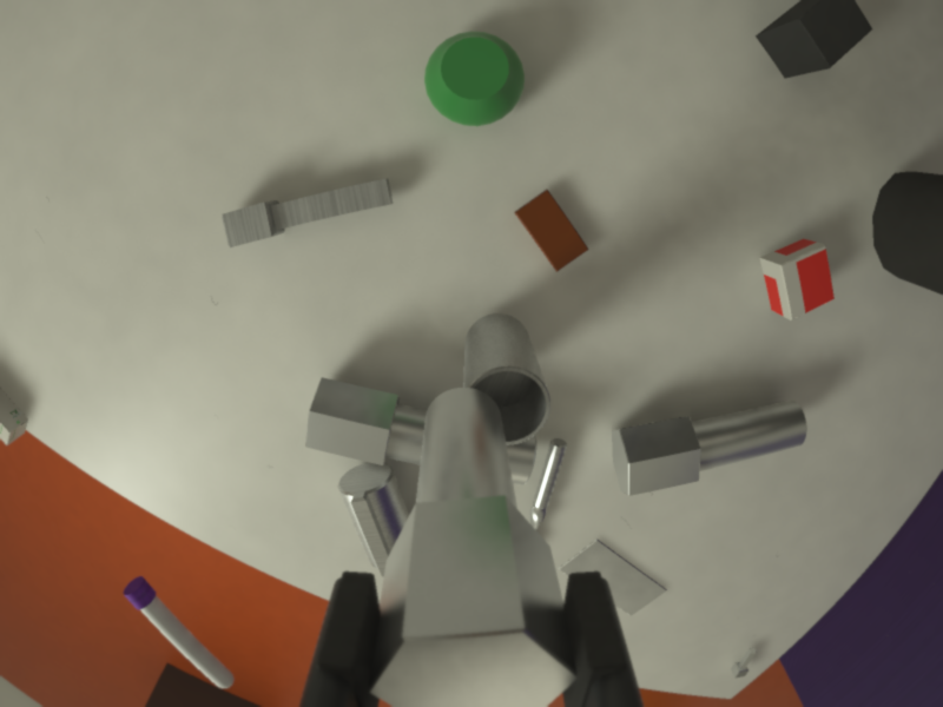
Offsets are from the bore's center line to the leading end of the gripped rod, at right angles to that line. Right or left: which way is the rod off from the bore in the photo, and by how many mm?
Left, 14.6 mm

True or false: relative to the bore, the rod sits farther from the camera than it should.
True

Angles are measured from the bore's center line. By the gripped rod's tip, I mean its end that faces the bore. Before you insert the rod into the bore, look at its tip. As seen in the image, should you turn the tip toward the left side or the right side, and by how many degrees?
The right side, 2 degrees

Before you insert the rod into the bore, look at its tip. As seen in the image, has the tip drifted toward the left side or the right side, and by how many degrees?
The left side, 2 degrees

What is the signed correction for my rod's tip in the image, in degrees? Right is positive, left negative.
2°
